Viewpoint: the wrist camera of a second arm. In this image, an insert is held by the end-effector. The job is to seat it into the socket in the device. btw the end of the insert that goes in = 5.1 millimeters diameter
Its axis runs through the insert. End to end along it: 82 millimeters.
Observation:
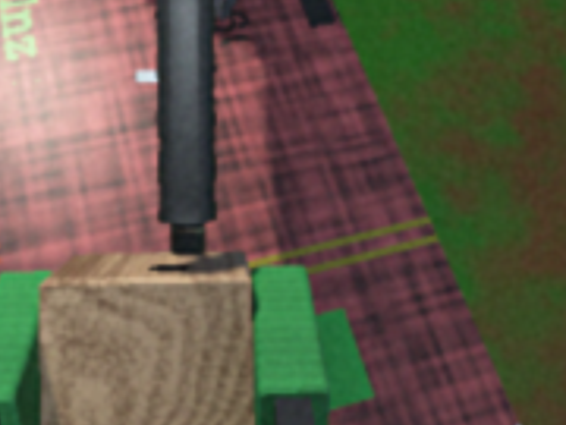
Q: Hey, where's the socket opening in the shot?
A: [169, 267]
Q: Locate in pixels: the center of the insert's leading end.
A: [188, 252]
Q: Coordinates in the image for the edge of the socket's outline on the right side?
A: [189, 267]
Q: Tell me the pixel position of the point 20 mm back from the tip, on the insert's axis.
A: [186, 114]
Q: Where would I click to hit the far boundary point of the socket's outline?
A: [169, 264]
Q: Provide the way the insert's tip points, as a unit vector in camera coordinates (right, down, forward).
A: [0.01, 1.00, 0.04]
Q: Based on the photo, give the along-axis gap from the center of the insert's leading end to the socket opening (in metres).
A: 0.0026
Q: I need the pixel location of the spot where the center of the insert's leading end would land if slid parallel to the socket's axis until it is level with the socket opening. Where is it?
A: [188, 271]
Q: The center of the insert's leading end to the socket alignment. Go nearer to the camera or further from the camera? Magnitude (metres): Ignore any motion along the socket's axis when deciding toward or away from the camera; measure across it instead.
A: Can't tell exactly from this view: probably between 0.0020 m nearer and 0.0090 m further. A closer look or another angle would help.
